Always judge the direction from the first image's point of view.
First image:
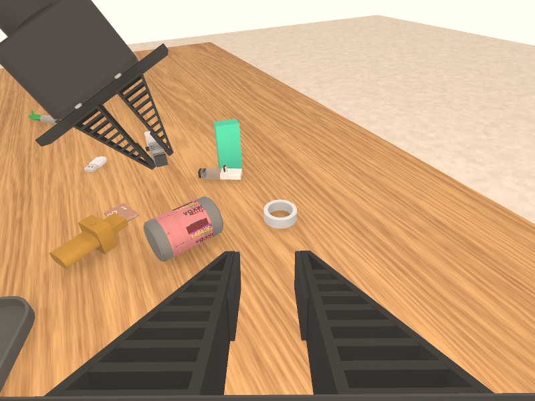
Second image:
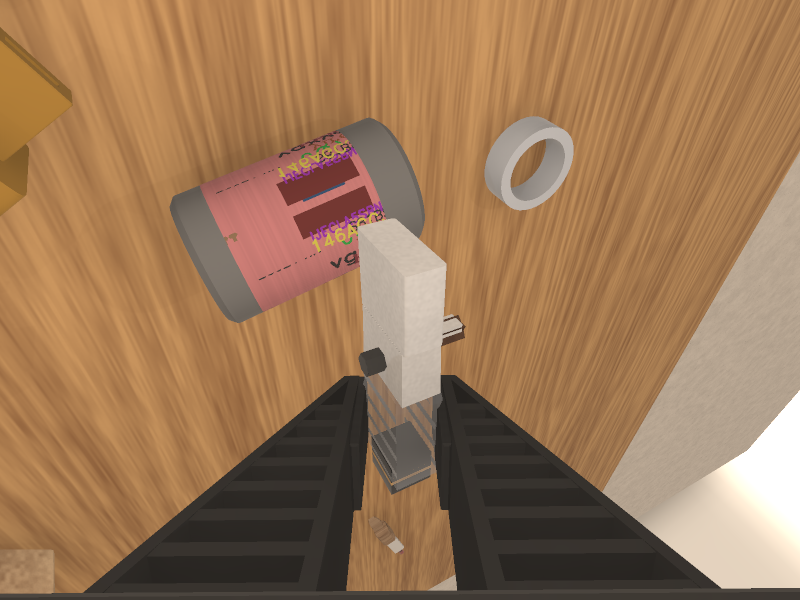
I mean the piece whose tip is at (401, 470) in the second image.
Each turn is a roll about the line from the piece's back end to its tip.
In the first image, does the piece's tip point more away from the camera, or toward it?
Toward
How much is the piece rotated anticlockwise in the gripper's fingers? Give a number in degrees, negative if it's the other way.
-27
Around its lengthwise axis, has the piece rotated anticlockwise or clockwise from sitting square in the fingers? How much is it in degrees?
27° clockwise
